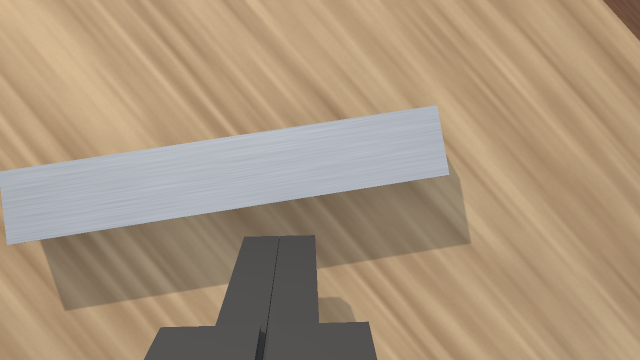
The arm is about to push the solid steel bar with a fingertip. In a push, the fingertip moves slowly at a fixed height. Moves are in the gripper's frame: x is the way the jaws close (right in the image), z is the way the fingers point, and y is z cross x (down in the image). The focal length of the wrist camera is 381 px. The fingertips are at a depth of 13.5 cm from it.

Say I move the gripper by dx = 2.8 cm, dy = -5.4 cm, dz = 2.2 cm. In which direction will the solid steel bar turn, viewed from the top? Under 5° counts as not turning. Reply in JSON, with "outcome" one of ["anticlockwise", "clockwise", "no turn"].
{"outcome": "anticlockwise"}
